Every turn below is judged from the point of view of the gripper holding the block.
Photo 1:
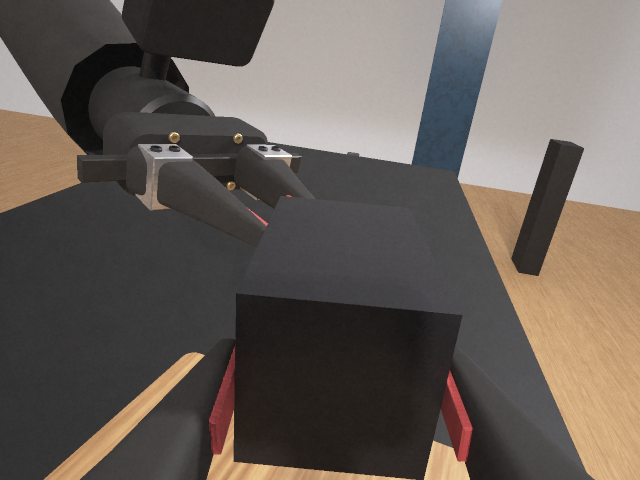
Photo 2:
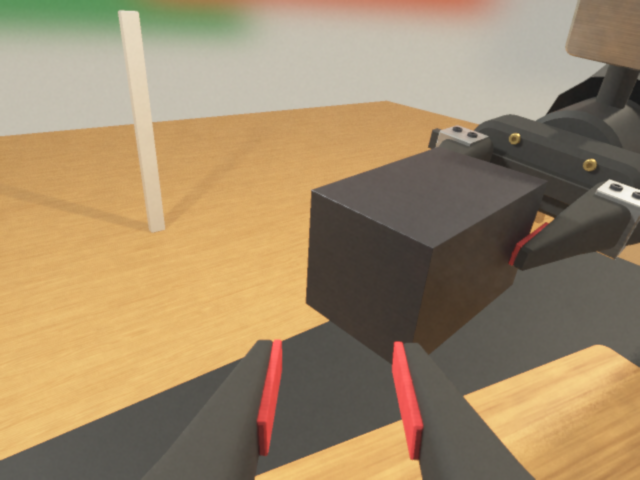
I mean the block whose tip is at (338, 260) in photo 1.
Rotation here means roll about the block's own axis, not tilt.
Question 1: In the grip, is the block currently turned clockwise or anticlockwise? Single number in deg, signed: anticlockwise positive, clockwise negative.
-4.3

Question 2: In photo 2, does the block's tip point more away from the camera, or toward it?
Toward
